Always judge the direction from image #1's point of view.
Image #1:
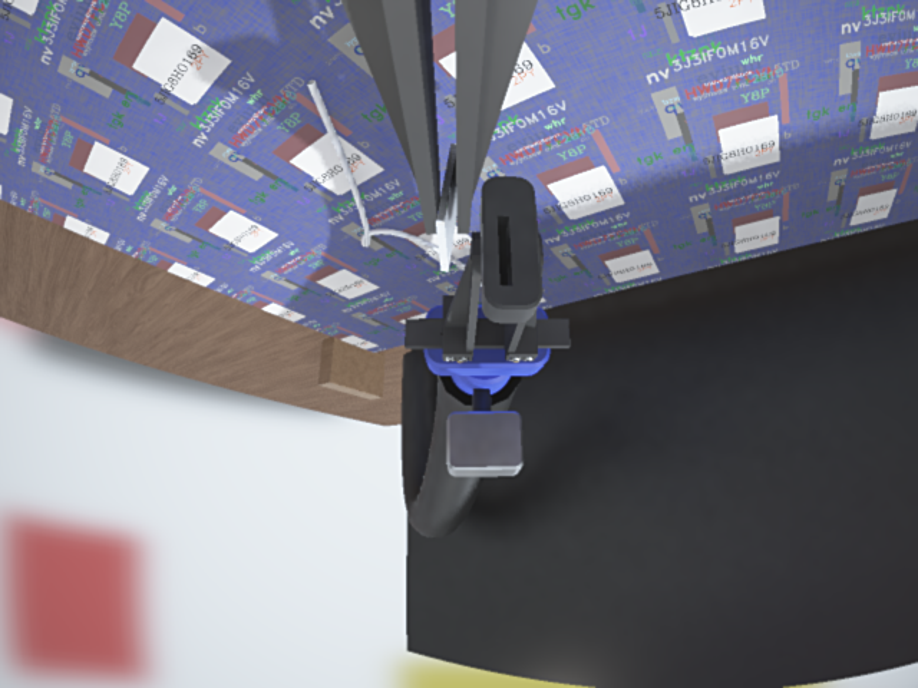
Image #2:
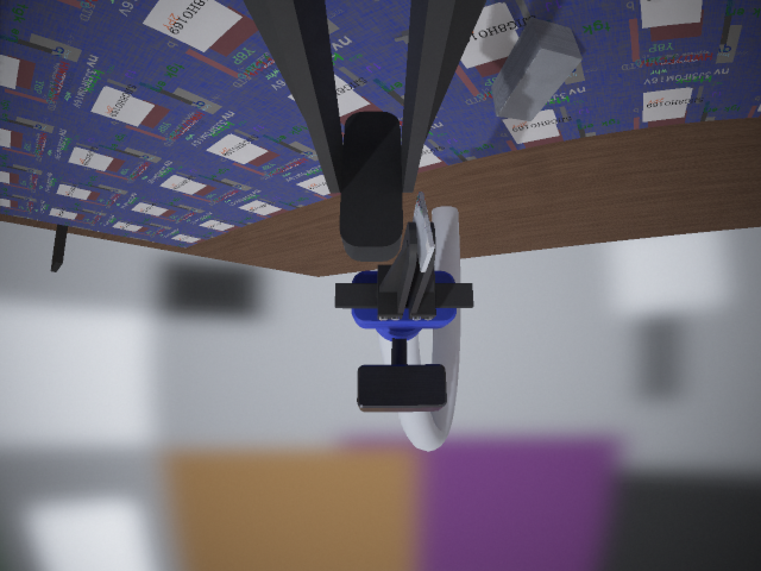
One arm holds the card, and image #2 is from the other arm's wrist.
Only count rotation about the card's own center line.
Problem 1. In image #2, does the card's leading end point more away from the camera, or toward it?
Toward

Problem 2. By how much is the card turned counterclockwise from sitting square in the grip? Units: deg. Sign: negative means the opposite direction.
-8
